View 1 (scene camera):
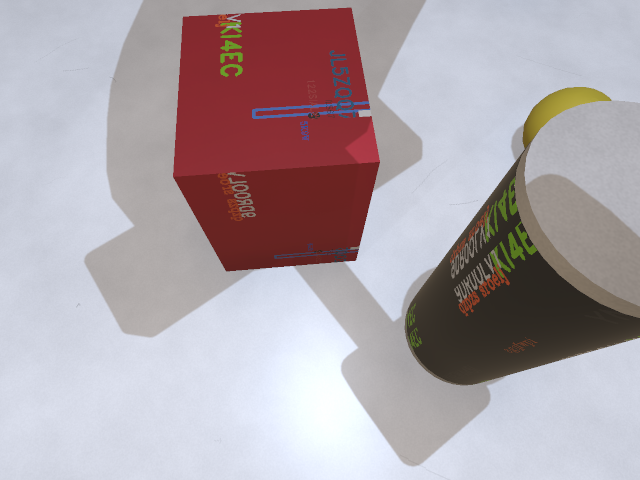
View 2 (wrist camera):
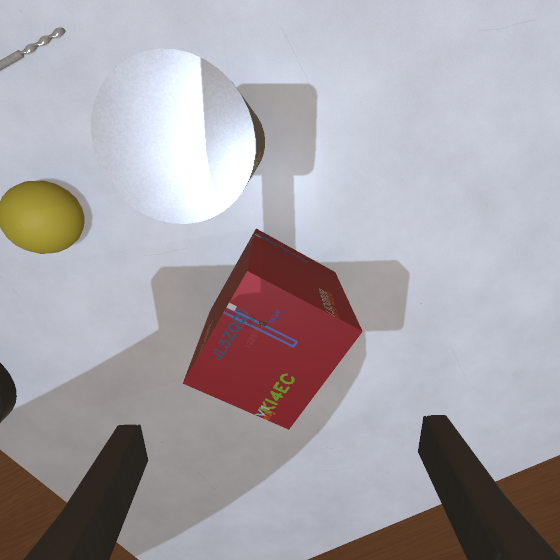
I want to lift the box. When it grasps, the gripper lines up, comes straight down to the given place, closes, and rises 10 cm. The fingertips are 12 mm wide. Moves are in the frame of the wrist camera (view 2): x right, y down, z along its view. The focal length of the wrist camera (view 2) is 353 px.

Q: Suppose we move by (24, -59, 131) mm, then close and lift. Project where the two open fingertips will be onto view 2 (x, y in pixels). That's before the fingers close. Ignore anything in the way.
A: (260, 254) and (375, 251)

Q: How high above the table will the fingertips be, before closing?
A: 43 mm

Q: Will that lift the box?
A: No.
